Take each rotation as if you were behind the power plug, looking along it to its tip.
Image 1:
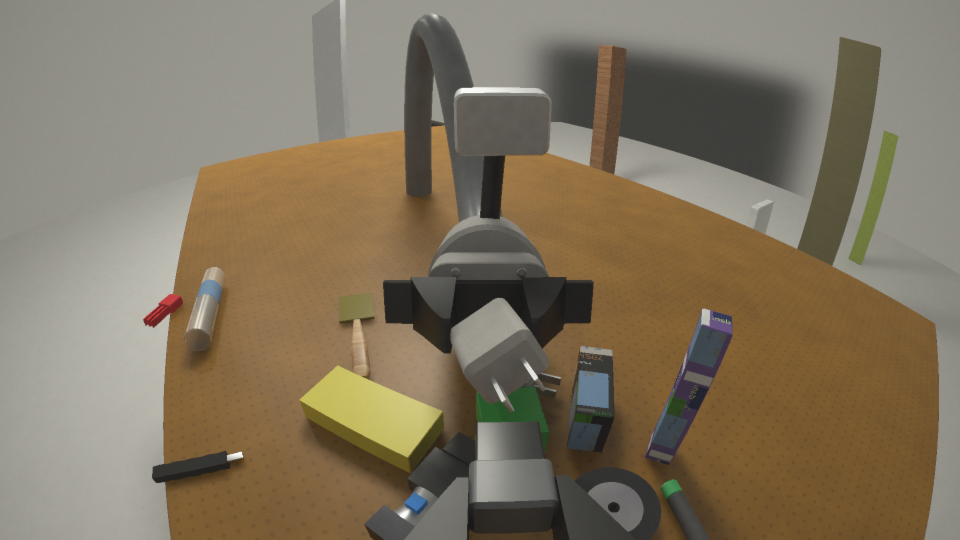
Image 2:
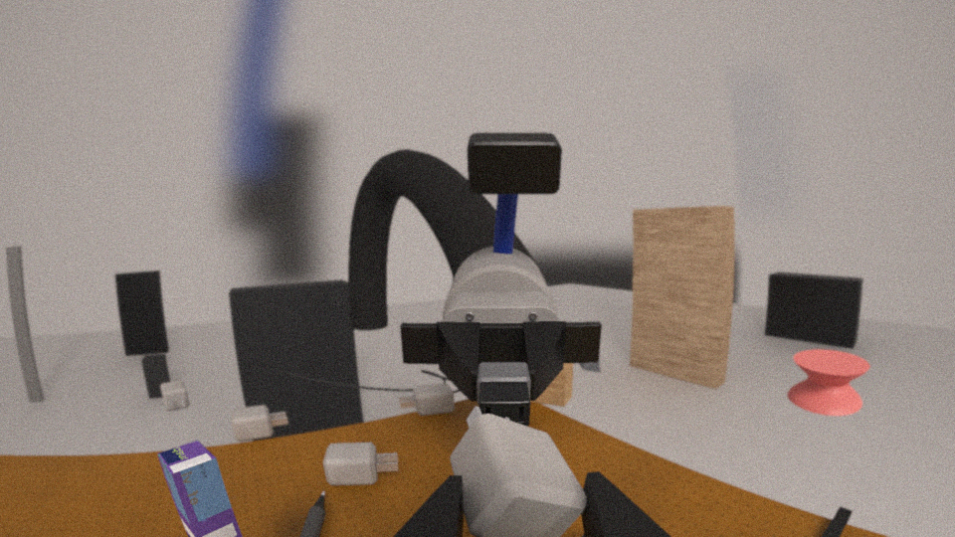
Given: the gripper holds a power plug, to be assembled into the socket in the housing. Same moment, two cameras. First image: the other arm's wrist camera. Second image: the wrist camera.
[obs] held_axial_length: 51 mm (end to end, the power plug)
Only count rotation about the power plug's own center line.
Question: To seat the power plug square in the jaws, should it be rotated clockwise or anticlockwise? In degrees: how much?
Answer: Anticlockwise, 32°
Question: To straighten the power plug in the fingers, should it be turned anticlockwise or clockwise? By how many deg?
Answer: Anticlockwise, 32°
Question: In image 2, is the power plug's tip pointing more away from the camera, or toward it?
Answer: Away
